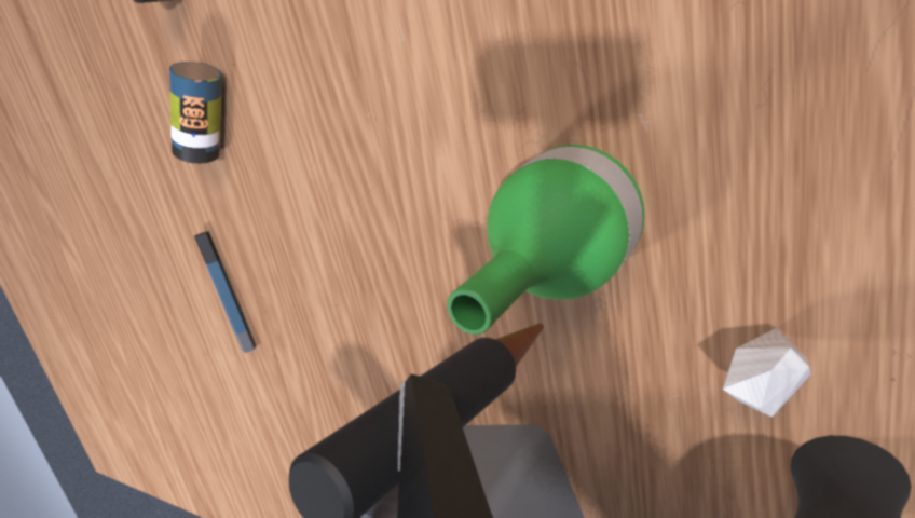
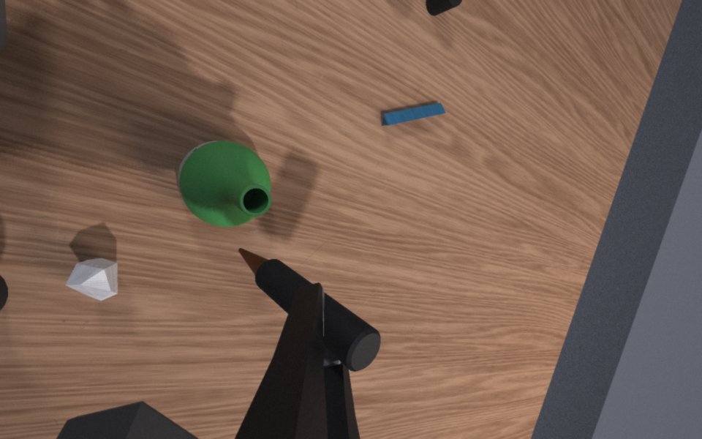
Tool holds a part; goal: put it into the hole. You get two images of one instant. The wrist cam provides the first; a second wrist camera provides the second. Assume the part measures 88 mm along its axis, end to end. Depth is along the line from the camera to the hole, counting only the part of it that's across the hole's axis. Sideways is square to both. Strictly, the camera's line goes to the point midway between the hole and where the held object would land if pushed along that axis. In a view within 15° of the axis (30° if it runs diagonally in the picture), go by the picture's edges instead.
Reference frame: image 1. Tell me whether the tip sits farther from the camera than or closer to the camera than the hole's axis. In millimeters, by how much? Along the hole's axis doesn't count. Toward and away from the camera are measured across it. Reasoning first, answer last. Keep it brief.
Image 1: tip at (540, 326), hole at (468, 312)
Image 2: tip at (240, 250), hole at (255, 200)
Let g be the gap along the axis, d the offset away from image 1's camera, and s the offset to the right in image 1
s ≈ 17.9 mm
In image 1 it looks -12.1 mm out along the axis: 0.68 g + 0.73 d - 0.05 s = -12.1
In image 2 it looks 5.5 mm out along the axis: 0.3 g - 0.81 d - 0.51 s = 5.5
Solving: g = 2.1 mm, d = -17.3 mm
Final answer: closer, 17.3 mm

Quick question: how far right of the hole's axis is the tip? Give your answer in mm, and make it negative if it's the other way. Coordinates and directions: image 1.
+17.9

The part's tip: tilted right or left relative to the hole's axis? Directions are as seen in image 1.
right

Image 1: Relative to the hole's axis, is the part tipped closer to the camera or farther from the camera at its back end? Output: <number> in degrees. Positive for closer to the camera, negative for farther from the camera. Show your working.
Tip at (540, 326)
50 mm back along its center line: (445, 398)
If it were straight, that would be at (446, 438)
The difference has a component of 24.1 px closer to the camera
At about 2.99 px/mm, that's 24.1 / 2.99 = 8.1 mm
Its back end leans asin(8.1 / 50) = 9° that way, so its tip points farther from the camera
Final answer: +9
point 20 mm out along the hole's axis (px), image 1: (432, 346)
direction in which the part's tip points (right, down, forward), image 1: [0.51, -0.21, 0.83]
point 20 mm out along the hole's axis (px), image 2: (268, 207)
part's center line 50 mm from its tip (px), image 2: (295, 294)
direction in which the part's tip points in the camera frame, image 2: [-0.65, -0.27, 0.71]
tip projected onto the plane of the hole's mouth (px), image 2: (239, 248)
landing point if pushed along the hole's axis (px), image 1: (543, 323)

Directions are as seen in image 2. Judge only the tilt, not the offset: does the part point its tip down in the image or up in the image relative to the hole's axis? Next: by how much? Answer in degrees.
up, 6°

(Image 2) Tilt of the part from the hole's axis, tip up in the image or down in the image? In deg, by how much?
up, 6°
